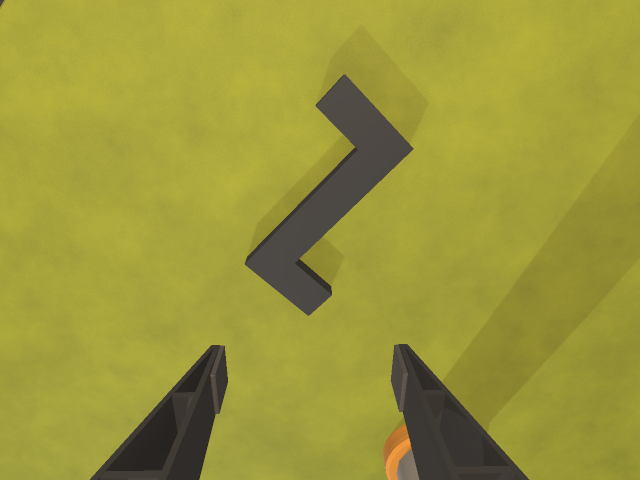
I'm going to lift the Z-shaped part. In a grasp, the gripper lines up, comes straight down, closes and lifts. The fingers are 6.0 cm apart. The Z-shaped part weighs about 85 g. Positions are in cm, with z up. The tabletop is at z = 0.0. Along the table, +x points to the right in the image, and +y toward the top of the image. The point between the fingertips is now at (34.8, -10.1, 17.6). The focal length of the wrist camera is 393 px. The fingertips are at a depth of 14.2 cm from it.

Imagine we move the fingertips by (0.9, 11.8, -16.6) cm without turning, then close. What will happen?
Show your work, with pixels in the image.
Open fingertips: (275, 41) and (368, 43)
Their height above the table: 1.0 cm
Way in: clear.
Between the pads: nothing. They close 1.1 cm to the side of it.
Answer: The fingers miss it, and close on air.

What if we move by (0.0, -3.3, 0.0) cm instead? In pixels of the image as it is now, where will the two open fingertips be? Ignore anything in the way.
(234, 432) and (386, 430)

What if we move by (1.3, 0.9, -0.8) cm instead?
(264, 328) and (424, 327)

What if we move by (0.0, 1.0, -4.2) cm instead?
(243, 284) and (375, 284)

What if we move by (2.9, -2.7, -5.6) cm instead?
(307, 332) and (422, 332)

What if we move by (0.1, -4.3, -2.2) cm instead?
(246, 407) and (377, 406)

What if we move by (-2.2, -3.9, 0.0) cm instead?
(179, 444) and (330, 442)

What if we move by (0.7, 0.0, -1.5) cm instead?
(252, 338) and (403, 337)

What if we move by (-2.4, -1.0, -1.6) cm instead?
(178, 357) and (325, 356)
